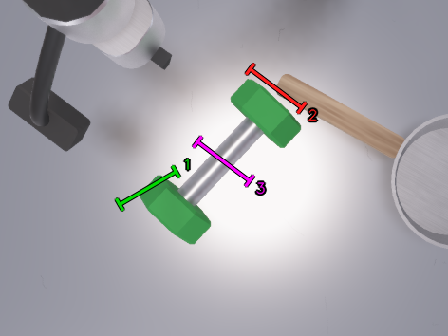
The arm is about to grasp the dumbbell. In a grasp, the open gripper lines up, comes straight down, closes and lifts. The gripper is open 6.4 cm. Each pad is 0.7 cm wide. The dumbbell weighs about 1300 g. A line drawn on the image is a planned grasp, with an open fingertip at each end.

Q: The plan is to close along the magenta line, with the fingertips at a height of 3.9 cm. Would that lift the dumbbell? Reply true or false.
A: false
